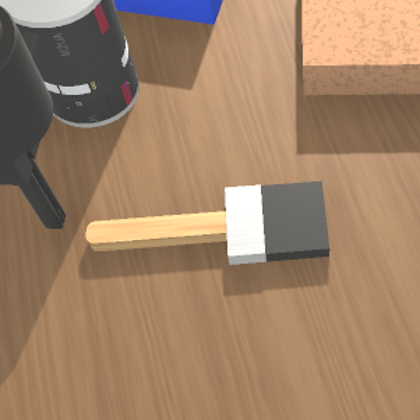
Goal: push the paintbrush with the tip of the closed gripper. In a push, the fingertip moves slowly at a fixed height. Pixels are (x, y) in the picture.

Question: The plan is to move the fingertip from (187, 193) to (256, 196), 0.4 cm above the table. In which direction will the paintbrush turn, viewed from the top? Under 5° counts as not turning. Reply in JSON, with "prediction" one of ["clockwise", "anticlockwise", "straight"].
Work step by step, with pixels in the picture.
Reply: In the picture, it goes mostly right.
The center of mass is at (235, 225).
The push's line passes above the center of mass.
Pushing right, above the center of mass, turns it clockwise.
Answer: {"prediction": "clockwise"}
